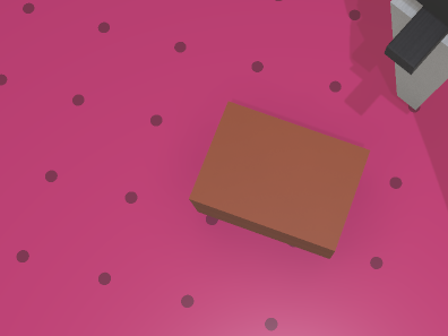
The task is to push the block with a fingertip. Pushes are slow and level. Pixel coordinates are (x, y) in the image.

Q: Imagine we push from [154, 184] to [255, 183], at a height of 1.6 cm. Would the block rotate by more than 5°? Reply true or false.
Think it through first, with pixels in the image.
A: In the image, it goes mostly right.
The center of mass is at [280, 182].
The push's line passes through the center of mass.
Pushing right, through the center of mass, slides it with almost no turn.
Answer: false
